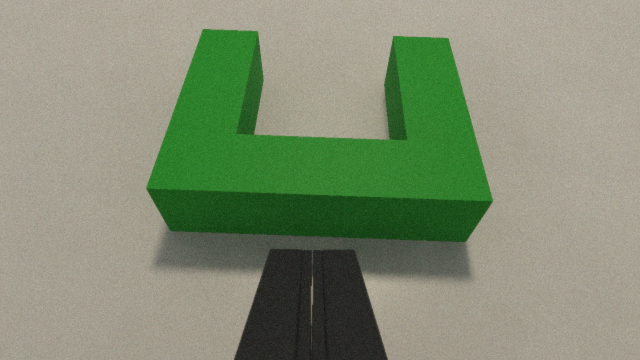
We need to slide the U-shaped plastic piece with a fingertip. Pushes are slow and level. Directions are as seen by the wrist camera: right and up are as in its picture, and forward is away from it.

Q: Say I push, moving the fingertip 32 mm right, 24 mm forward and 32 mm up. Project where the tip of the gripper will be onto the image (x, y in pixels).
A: (407, 173)

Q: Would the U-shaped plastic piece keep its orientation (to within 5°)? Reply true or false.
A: false
